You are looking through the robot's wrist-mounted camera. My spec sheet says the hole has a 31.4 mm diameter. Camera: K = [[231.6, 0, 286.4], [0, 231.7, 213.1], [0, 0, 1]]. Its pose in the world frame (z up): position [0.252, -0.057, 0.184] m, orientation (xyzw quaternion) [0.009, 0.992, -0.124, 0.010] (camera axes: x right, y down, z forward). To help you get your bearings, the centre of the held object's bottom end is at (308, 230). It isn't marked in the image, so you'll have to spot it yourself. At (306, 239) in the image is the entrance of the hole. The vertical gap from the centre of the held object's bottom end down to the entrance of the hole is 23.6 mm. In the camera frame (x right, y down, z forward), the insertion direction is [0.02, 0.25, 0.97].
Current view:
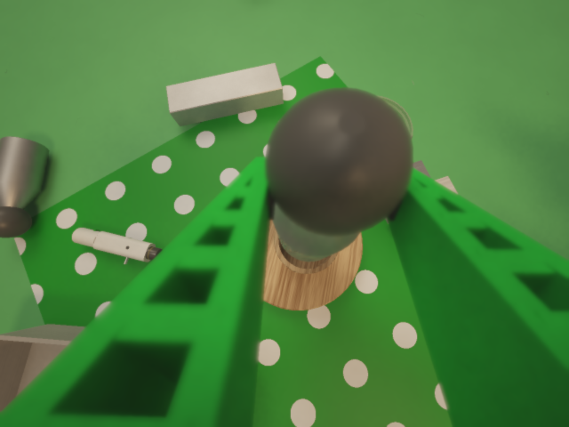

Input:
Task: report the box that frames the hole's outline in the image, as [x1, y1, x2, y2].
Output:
[278, 212, 335, 268]
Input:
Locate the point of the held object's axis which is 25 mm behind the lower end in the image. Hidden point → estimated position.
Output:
(313, 218)
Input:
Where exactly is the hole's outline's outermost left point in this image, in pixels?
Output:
(278, 239)
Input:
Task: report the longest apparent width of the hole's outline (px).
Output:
57
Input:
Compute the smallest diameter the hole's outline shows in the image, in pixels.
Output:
56
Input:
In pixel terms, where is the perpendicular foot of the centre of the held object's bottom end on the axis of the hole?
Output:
(310, 232)
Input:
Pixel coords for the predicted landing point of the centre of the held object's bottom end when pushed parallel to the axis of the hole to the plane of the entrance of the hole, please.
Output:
(305, 238)
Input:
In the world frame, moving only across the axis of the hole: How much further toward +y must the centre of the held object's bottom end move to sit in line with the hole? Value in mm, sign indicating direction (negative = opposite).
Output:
+0.8
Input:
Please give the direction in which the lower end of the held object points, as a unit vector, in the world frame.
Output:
[0.00, 0.00, -1.00]
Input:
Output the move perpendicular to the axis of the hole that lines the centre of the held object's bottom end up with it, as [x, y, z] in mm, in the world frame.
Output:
[-0.6, 0.8, 0.0]
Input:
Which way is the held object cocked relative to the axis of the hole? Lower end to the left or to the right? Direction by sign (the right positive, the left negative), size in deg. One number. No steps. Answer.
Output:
0
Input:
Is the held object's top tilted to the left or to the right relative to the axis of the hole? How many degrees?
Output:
0°
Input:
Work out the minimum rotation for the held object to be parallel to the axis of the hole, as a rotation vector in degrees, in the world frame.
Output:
[0, 0, 0]
